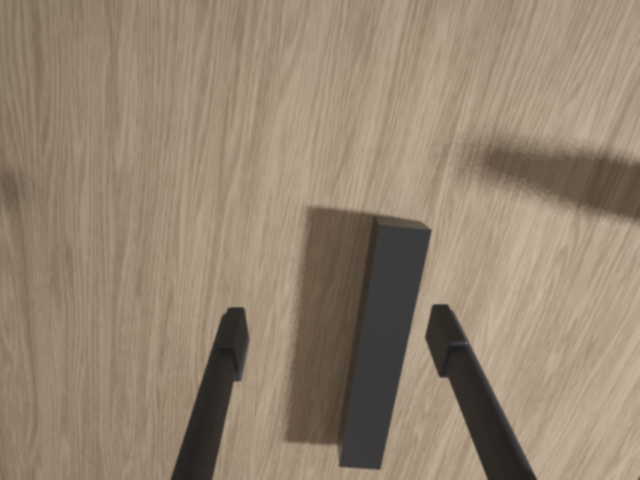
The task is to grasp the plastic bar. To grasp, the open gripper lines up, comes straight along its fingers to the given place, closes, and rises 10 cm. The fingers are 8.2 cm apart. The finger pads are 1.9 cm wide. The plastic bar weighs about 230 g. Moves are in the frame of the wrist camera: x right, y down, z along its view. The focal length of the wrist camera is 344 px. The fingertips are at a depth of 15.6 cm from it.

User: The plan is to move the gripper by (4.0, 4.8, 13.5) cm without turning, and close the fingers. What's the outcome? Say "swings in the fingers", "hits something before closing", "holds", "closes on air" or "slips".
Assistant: holds
